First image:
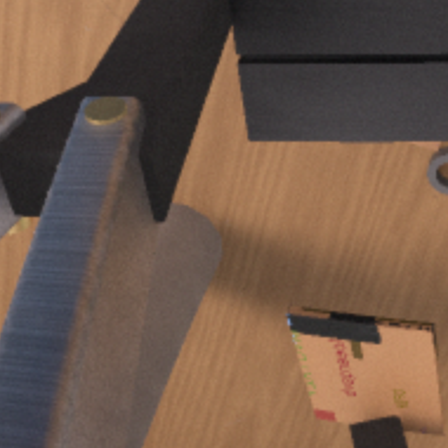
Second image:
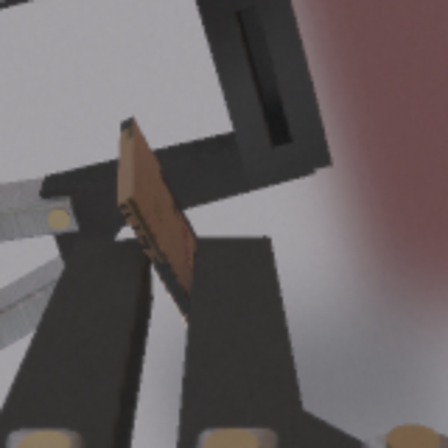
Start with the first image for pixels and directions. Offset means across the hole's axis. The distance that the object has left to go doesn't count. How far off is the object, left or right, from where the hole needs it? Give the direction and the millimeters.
5 mm left

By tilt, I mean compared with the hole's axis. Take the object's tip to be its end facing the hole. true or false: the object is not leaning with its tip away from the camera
true

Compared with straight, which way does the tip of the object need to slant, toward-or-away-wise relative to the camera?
Away from the camera

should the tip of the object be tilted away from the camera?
yes

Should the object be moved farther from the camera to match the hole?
Yes

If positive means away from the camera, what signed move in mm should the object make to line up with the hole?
+17 mm

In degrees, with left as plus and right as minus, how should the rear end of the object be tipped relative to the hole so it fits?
+3°
